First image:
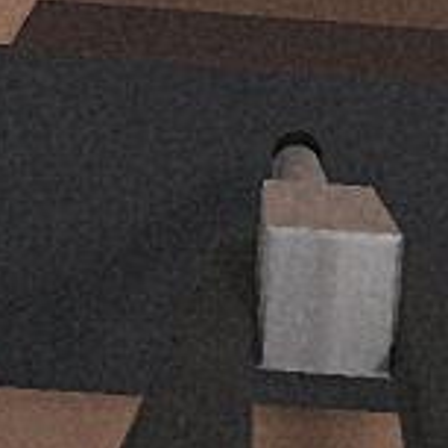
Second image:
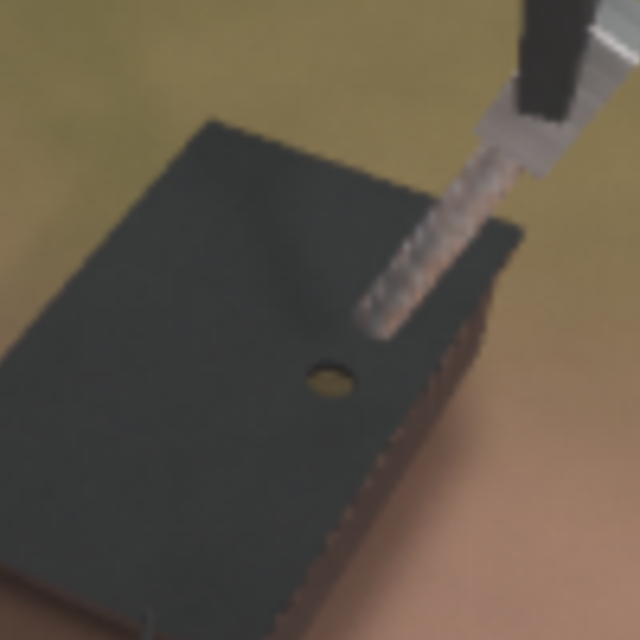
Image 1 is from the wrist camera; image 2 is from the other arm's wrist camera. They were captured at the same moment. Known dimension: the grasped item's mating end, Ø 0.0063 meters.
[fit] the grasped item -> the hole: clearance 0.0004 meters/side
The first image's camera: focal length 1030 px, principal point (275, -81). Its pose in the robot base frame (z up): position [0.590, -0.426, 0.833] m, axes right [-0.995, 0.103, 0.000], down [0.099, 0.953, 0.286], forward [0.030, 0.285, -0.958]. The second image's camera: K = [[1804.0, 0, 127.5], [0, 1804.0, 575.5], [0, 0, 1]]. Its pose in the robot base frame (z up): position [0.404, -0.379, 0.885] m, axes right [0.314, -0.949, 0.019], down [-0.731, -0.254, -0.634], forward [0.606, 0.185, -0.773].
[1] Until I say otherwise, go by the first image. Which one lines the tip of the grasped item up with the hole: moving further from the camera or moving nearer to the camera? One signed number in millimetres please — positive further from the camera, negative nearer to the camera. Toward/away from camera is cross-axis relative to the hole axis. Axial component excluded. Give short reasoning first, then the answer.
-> The first image: leading end at (296, 169), hole at (297, 153)
The second image: leading end at (374, 321), hole at (330, 379)
Let g be the gap along the axis, d the offset away from the first image's camera, and s the offset to the right in the first image
s ≈ -0.3 mm
In the first image it looks 2.1 mm out along the axis: 0.49 g + 0.87 d = 2.1
In the second image it looks 8.7 mm out along the axis: 0.72 g + 0.14 d - 0.68 s = 8.7
Solving: g = 12.7 mm, d = -4.8 mm
So: 4.8
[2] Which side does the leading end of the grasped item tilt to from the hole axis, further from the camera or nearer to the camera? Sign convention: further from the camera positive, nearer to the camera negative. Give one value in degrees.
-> 21
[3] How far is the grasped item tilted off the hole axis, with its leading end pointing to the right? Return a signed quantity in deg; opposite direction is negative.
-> -2
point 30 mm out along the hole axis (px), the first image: (302, 283)
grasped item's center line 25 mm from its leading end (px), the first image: (305, 207)
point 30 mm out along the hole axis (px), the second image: (354, 216)
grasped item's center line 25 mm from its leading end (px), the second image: (462, 210)
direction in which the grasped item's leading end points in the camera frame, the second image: [-0.34, 0.46, 0.82]
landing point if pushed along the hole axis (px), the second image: (363, 387)
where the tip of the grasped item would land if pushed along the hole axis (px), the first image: (294, 123)
